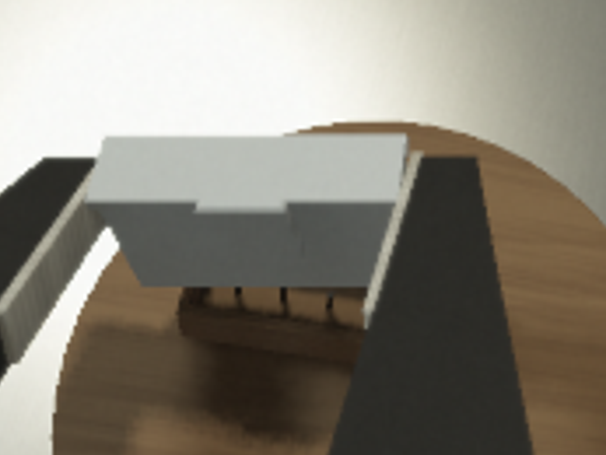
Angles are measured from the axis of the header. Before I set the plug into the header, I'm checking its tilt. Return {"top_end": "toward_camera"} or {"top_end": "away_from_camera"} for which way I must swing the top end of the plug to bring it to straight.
{"top_end": "toward_camera"}
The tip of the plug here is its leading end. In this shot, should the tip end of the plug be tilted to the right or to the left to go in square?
It should be tilted to the left.
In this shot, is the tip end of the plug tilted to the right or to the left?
It's tilted to the right.
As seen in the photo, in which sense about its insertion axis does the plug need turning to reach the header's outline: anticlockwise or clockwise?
clockwise
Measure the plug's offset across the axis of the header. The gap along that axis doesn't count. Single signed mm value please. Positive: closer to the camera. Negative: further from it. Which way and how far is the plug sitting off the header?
-1.6
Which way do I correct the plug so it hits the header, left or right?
right
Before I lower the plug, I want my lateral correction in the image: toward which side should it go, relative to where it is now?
The right.
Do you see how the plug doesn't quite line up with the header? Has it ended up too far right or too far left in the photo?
It's ended up too far left.
